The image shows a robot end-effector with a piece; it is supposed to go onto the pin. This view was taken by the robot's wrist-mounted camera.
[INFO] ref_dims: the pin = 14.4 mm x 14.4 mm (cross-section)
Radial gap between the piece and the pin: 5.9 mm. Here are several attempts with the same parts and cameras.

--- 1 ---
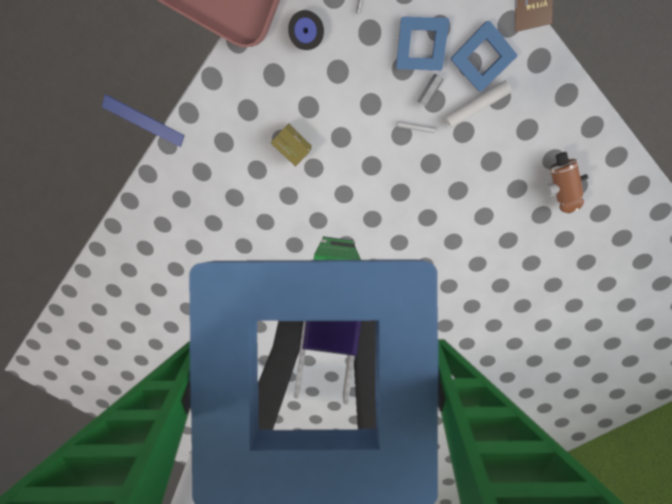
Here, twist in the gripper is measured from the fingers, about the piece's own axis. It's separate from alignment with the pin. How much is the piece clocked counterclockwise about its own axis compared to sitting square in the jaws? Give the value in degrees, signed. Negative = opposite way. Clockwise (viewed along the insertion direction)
0.0

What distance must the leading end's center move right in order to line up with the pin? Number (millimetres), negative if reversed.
2.9

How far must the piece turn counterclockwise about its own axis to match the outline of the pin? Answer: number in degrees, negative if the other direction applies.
-8.0

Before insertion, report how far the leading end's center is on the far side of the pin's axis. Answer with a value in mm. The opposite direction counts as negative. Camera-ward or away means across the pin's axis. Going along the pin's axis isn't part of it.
5.6

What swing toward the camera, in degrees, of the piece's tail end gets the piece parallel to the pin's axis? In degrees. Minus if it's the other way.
-4.7

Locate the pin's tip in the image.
(332, 327)

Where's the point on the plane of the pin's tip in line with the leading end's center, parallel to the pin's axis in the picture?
(319, 347)

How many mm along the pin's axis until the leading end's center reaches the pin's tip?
14.0 mm

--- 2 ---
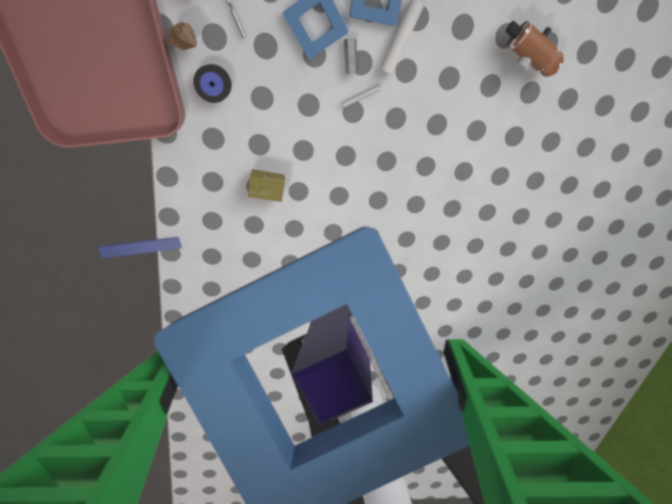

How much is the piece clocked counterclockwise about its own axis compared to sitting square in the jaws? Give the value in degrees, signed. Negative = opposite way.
26.3

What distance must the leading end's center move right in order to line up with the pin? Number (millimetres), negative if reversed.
3.4

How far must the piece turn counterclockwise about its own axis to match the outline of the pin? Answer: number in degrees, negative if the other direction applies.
-0.2

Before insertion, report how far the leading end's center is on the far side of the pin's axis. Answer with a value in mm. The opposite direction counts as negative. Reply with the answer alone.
-5.5

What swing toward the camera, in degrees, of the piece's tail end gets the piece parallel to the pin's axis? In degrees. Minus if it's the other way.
-2.3

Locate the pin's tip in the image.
(331, 391)

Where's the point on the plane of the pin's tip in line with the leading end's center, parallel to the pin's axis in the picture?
(320, 366)

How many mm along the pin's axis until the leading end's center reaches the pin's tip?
2.4 mm
